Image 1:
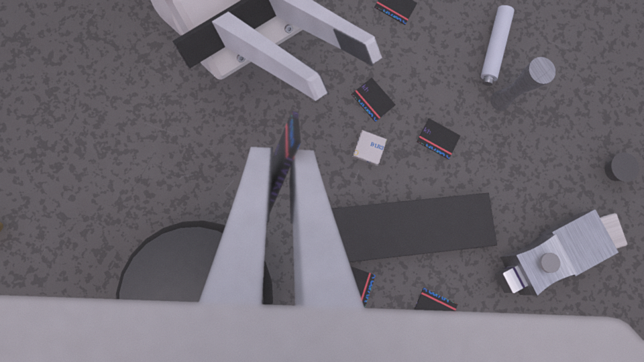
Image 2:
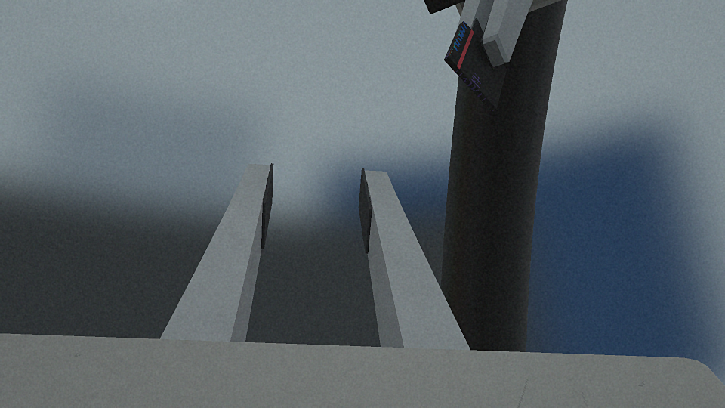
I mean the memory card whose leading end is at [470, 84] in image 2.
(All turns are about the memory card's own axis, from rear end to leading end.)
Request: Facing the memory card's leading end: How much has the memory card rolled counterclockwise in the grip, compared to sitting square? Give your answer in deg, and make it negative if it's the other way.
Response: 19
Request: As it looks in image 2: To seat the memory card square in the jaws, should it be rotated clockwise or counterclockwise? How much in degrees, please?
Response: clockwise, 19°
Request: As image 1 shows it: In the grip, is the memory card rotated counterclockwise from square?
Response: no
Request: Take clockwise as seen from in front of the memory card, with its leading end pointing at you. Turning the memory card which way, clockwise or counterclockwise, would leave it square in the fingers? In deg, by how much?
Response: clockwise, 19°
